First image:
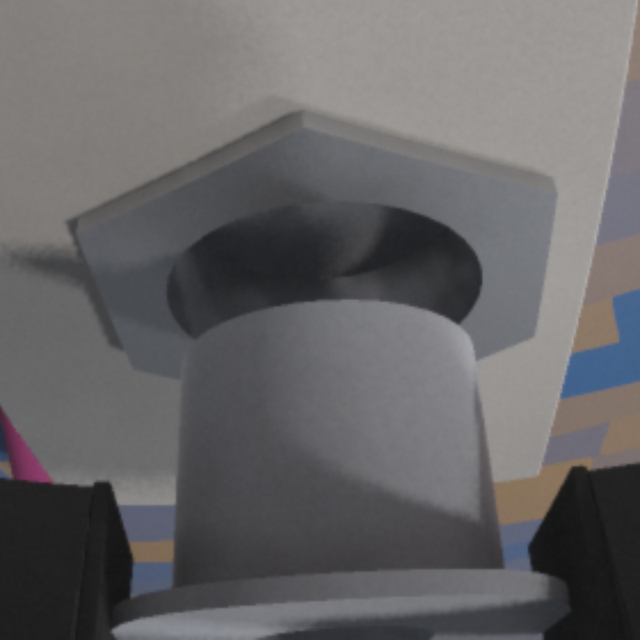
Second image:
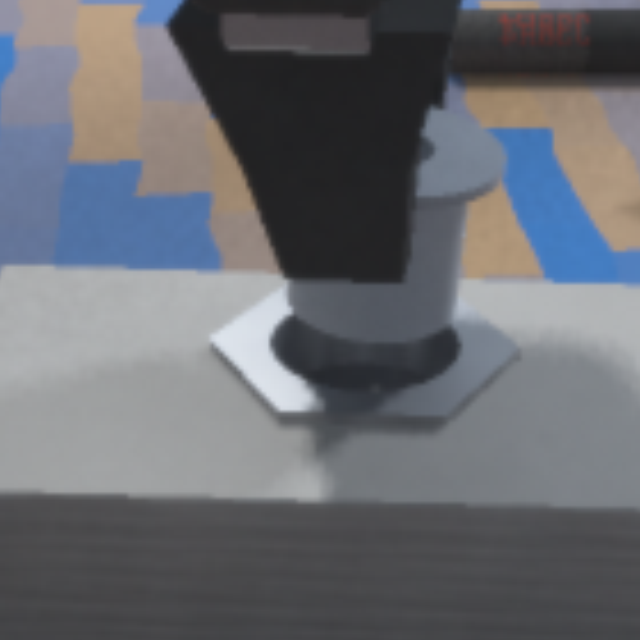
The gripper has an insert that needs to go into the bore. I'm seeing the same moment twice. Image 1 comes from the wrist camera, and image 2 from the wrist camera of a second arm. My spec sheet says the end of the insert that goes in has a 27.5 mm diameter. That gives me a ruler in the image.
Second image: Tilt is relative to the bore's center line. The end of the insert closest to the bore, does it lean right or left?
It leans left.
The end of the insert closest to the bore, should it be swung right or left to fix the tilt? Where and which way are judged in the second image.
It should be swung right.
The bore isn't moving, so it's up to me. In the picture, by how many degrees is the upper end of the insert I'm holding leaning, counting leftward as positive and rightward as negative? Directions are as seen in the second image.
-4°
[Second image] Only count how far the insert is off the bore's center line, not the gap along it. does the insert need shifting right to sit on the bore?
no
